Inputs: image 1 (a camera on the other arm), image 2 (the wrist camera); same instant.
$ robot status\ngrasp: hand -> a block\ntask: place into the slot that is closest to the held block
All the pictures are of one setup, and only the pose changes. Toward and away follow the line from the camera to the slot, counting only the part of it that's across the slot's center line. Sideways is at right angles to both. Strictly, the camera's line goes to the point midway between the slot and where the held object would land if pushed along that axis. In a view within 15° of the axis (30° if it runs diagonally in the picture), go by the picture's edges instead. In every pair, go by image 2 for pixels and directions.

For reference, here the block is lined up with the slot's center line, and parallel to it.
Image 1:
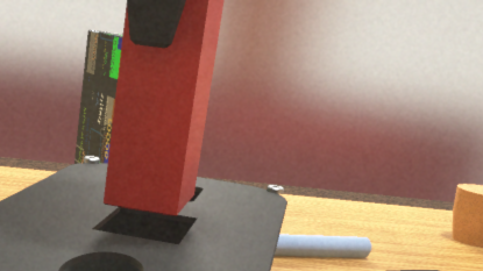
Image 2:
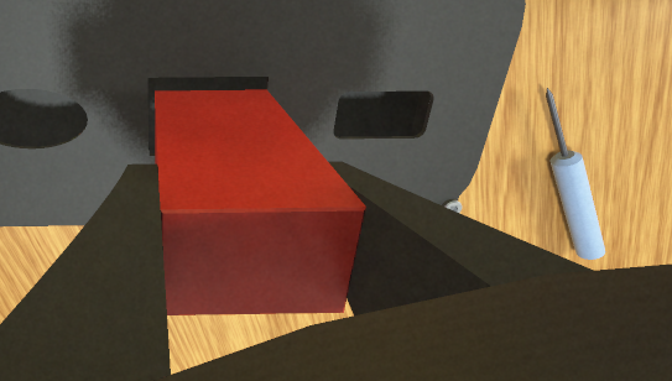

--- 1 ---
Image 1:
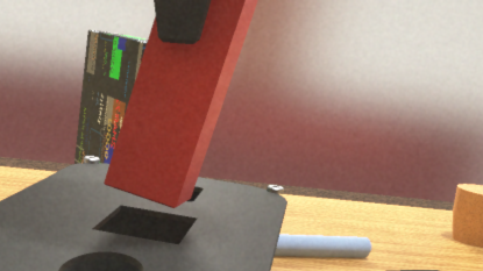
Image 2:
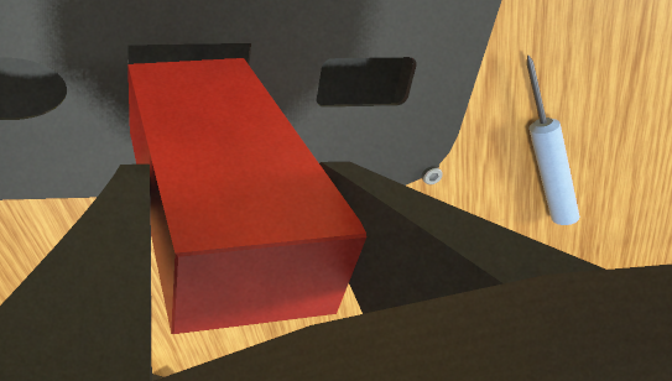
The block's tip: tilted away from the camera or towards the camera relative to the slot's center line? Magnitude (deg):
11 deg towards

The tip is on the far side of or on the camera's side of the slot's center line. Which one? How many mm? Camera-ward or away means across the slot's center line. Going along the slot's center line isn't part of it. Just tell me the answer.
1 mm to the camera's side

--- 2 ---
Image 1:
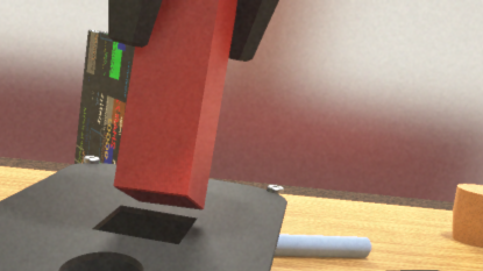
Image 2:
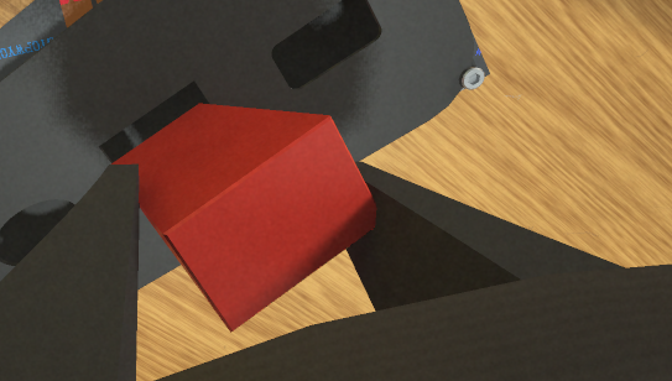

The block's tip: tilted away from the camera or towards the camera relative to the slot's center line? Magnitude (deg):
11 deg away

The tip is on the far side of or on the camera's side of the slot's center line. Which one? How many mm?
2 mm to the far side

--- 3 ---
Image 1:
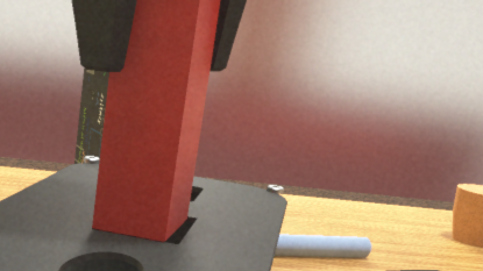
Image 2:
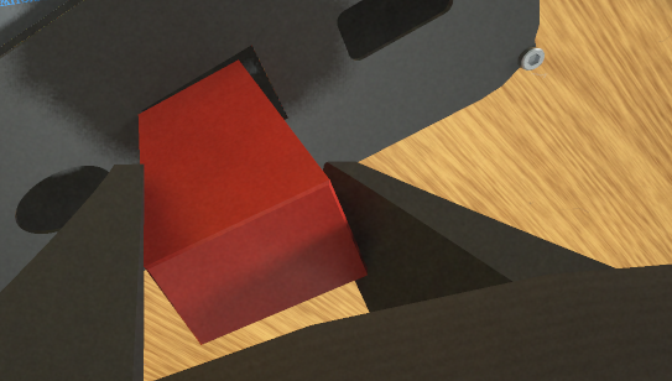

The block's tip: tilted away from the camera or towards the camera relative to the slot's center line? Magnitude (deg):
0 deg
